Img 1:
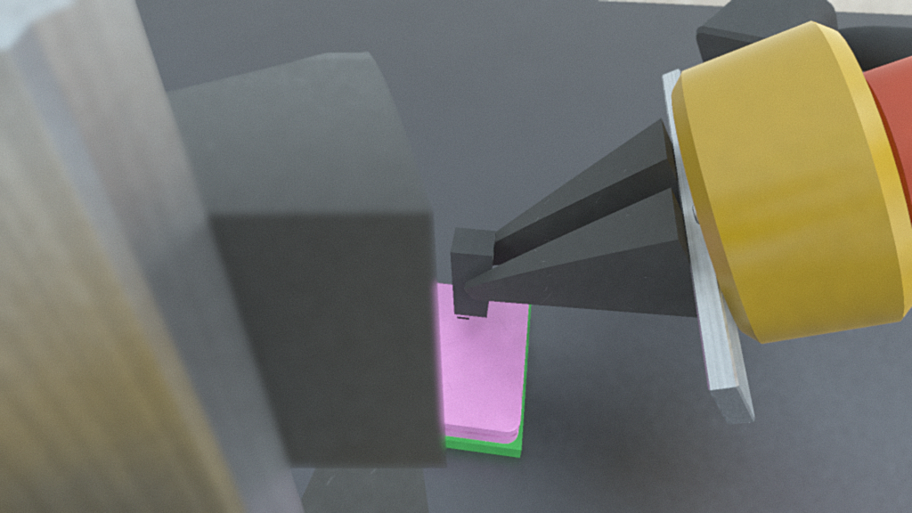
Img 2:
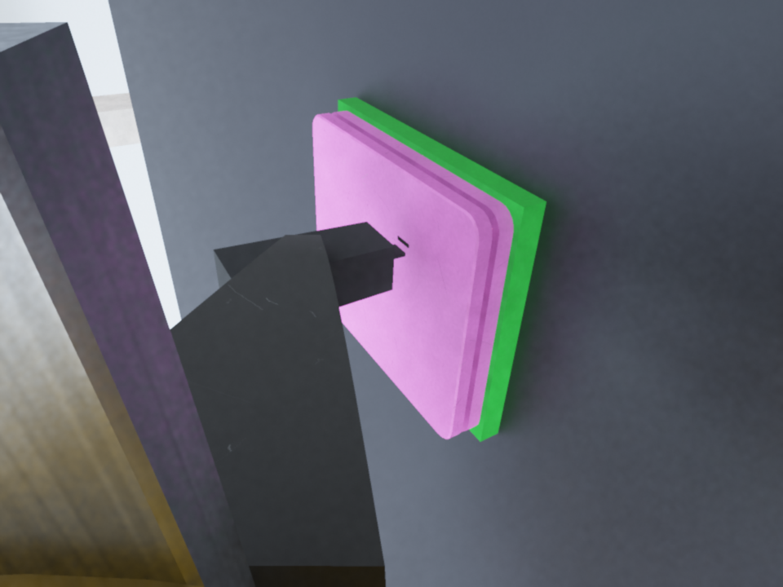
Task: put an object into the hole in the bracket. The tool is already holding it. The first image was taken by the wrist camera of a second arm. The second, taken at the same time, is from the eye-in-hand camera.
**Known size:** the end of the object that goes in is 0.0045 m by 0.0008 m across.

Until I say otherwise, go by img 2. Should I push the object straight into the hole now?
No. Shift the object 1.5 mm toward the top of the picture and 2.8 mm further from the camera. Then guide it straight in.
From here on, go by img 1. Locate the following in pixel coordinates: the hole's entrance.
[463, 318]
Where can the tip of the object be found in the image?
[472, 313]
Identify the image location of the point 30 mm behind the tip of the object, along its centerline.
[473, 256]
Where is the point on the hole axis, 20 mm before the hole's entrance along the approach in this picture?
[464, 282]
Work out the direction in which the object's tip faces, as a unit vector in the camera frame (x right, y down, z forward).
[0.00, 0.70, 0.71]
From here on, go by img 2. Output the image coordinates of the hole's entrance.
[403, 241]
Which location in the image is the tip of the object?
[400, 250]
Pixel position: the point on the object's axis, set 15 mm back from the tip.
[336, 266]
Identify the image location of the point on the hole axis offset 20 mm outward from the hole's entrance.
[319, 264]
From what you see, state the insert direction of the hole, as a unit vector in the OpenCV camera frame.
[0.85, -0.27, 0.45]
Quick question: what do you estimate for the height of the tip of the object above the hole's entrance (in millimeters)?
2.8 mm
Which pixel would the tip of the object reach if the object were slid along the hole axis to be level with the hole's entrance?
[411, 247]
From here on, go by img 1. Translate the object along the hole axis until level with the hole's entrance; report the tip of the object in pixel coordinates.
[471, 318]
